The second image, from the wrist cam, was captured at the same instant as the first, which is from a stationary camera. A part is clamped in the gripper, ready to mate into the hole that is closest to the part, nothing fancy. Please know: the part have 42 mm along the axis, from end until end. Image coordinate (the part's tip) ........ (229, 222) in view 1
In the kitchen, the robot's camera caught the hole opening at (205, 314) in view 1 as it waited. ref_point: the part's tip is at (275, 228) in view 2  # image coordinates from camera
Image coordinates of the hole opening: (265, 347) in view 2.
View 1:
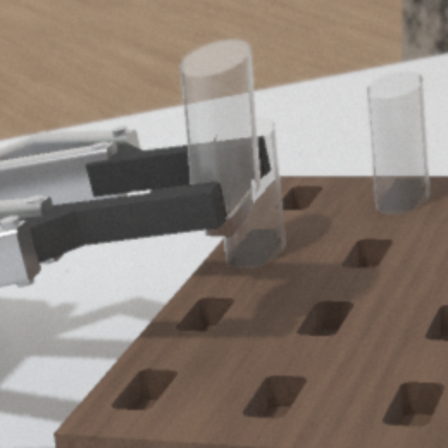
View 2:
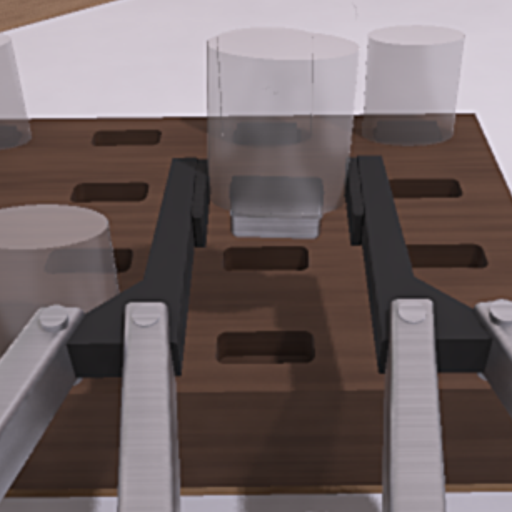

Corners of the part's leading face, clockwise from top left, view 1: (226, 207), (253, 208), (231, 237), (204, 236)
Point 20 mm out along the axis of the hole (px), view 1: (197, 239)
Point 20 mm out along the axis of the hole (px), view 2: (263, 278)
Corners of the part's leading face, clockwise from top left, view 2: (233, 218), (317, 220), (318, 238), (232, 236)
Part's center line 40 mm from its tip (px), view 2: (283, 55)
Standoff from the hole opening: 25.7 mm
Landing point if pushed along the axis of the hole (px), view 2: (276, 316)
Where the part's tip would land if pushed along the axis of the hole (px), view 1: (239, 319)
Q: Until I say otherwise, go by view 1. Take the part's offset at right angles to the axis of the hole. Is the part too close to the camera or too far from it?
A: Too close
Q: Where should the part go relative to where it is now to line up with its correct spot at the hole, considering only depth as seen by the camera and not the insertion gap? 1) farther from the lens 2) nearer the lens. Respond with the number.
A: 1
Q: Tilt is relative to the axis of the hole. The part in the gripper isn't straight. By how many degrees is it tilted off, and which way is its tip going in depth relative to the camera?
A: 3°, tip away from the camera
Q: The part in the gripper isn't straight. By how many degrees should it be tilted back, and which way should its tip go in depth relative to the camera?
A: 3°, tip toward the camera
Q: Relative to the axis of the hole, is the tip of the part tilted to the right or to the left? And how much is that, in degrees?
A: Left, 1°
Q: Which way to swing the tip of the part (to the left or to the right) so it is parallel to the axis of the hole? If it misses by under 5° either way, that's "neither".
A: neither
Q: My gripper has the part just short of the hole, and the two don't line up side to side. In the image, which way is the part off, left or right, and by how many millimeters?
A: Right, 8.2 mm
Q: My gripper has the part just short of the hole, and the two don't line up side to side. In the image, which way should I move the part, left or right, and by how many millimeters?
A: Left, 8.2 mm
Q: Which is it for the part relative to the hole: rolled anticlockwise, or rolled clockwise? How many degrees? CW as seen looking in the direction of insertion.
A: 0°
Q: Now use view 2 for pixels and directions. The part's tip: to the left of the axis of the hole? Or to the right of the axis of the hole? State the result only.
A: Right
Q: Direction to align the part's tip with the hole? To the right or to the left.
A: Left
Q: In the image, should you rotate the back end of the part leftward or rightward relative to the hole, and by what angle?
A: Leftward, 3°
